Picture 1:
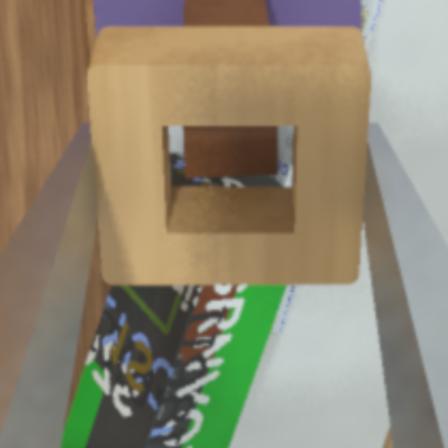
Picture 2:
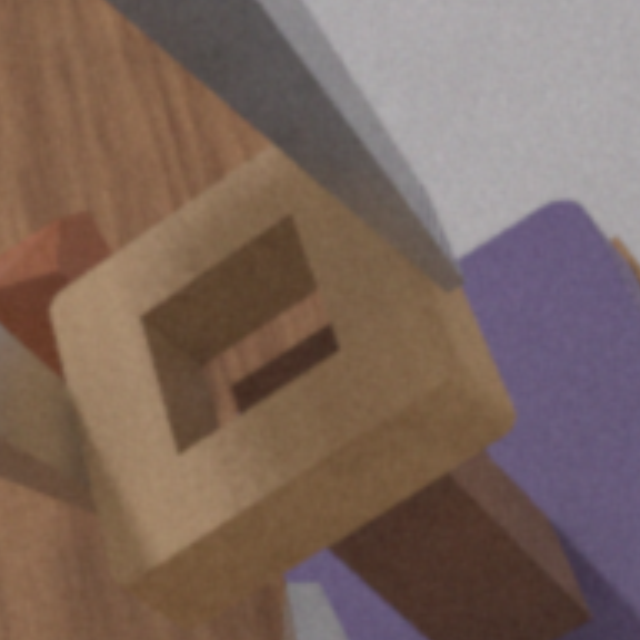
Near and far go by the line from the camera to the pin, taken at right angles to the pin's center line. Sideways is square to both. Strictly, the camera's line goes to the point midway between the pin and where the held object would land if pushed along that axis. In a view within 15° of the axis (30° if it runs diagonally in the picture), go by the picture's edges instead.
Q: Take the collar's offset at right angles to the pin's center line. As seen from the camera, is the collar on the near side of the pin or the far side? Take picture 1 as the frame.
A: near
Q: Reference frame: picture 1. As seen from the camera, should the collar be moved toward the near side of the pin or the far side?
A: far
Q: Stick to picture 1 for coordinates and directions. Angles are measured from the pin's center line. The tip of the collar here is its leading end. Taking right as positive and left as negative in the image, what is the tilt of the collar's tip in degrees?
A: 2.5°
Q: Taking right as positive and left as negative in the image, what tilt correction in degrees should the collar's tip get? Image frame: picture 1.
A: -2.5°
